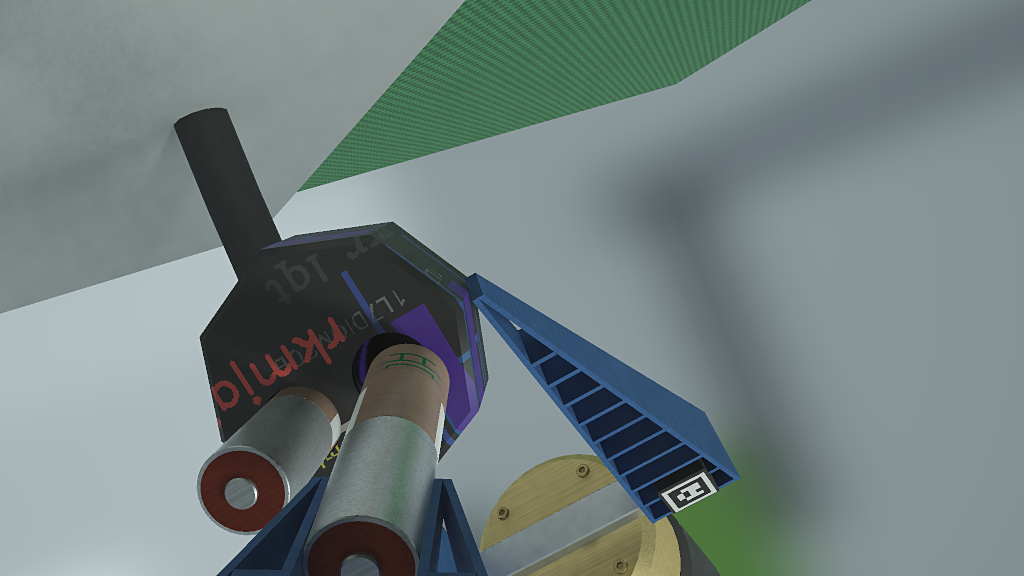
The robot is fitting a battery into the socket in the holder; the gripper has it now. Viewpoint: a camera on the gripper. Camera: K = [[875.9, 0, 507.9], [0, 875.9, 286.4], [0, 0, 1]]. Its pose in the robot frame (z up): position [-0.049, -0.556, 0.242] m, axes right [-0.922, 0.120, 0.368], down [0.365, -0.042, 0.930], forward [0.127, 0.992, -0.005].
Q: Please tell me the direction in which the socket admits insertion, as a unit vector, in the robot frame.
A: [0.00, 0.99, -0.15]

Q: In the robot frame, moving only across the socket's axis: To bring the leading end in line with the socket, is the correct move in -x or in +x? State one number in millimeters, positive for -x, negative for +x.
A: -4
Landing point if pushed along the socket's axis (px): (412, 373)
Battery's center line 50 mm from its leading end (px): (375, 510)
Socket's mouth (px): (392, 372)

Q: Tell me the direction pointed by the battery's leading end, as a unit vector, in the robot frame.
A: [-0.01, 0.95, -0.32]

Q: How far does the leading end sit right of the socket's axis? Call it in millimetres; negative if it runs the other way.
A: 5

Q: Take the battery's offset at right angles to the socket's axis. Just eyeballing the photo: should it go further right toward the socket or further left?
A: It should go further left.

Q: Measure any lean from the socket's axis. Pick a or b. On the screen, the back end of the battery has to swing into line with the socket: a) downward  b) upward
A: b

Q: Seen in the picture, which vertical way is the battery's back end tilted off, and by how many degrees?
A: Down, 9°
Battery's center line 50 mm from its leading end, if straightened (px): (355, 467)
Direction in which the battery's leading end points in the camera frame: [0.00, -0.34, 0.94]
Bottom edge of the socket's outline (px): (393, 412)
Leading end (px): (408, 380)
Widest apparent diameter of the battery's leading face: 82 px
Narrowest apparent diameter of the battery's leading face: 74 px
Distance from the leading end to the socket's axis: 5 mm
